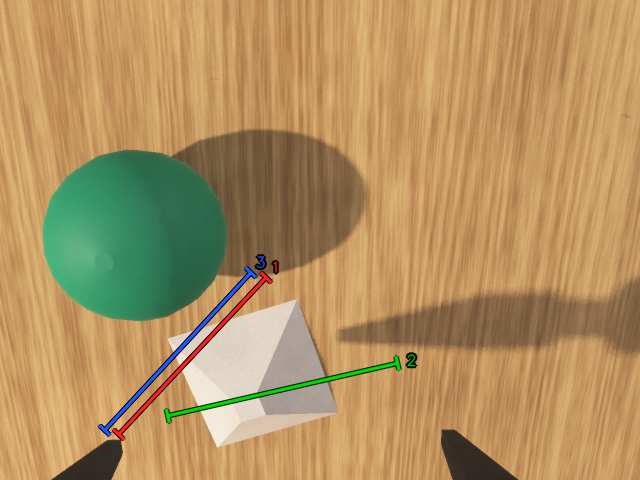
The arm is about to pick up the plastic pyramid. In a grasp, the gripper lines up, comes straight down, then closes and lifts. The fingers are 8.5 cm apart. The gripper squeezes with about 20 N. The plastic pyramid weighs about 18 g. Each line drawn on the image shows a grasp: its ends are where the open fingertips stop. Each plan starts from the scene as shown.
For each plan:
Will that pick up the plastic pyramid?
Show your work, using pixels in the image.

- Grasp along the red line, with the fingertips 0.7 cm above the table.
Open fingertips: [118, 434] and [266, 277]
Way in: clear.
The fingers overlap it by 0.1 cm from their tips.
They meet a corner or a slope.
That's too steep for friction to hold.
Answer: No.

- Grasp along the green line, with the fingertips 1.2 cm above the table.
Open fingertips: [167, 415] and [397, 363]
Way in: clear.
The fingers overlap it by 0.7 cm from their tips.
They meet a corner or a slope.
That's too steep for friction to hold.
Answer: No.
